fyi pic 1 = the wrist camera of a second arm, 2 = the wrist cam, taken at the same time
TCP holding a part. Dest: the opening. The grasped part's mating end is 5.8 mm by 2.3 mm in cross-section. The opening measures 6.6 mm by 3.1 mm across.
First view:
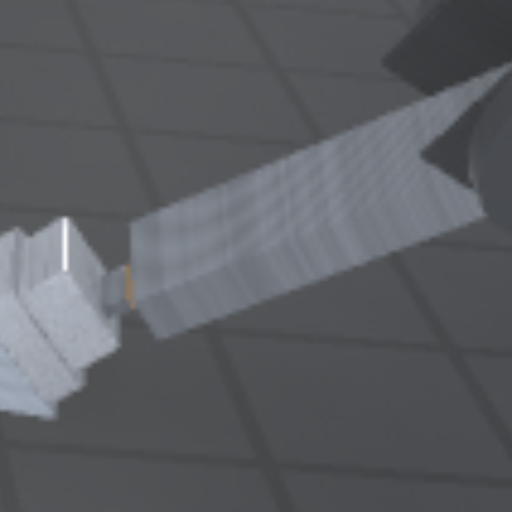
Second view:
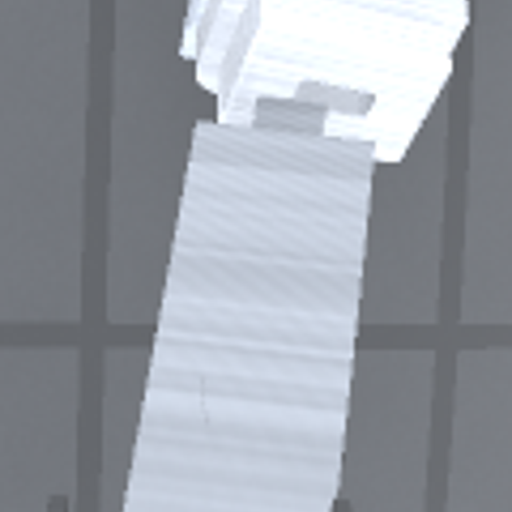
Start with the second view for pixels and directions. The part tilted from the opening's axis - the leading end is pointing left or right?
Right
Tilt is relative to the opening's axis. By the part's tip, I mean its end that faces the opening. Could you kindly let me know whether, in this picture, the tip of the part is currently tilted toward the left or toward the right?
The tip is tilted toward the right.
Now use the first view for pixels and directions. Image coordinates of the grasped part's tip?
(103, 297)
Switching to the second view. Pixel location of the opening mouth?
(333, 99)
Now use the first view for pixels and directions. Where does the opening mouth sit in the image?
(93, 279)
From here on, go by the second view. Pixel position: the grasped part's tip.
(291, 107)
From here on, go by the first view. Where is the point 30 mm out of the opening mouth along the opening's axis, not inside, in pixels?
(315, 148)
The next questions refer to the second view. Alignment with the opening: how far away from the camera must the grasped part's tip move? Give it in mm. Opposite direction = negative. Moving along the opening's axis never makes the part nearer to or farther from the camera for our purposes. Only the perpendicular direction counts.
-0.1
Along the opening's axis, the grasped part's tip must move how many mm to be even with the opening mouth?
0.6 mm
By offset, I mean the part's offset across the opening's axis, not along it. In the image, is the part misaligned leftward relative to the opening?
Yes
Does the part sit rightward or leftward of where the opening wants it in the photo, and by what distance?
Leftward, 3.6 mm
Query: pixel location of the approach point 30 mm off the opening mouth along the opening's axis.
(353, 410)
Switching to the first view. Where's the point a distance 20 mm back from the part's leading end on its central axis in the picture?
(259, 235)
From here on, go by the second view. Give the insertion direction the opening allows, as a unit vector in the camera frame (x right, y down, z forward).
[0.03, -0.79, 0.61]
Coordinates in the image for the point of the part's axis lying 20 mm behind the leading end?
(261, 314)
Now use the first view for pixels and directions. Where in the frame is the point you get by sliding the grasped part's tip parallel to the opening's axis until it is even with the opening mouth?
(99, 300)
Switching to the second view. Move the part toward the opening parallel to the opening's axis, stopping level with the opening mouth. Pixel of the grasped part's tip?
(290, 102)
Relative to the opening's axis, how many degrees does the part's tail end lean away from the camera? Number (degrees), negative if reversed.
4
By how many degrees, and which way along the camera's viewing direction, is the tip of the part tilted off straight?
4° toward the camera
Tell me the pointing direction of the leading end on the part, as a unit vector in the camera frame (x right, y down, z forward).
[0.16, -0.83, 0.53]
